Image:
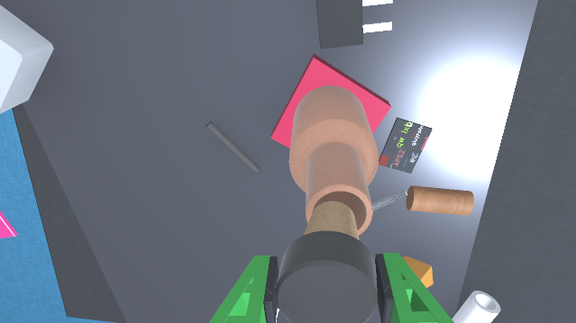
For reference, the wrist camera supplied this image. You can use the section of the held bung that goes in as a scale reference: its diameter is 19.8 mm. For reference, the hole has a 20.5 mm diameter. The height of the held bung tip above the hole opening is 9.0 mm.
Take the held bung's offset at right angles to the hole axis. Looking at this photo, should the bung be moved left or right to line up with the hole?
It should be moved right.
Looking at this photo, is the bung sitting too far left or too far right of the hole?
It's sitting too far left.
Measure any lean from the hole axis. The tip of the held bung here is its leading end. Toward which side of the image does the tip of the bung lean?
Right
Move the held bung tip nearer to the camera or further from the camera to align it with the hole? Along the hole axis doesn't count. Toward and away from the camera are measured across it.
Further
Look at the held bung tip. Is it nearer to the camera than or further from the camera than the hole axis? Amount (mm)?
Nearer, 4 mm
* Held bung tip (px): (332, 220)
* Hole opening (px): (339, 215)
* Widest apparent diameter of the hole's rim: 54 px
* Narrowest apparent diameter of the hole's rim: 46 px
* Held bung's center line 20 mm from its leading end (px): (329, 255)
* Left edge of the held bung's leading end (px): (311, 221)
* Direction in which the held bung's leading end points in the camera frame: [0.07, -0.59, 0.80]
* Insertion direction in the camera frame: [-0.02, -0.59, 0.81]
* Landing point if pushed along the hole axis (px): (331, 206)
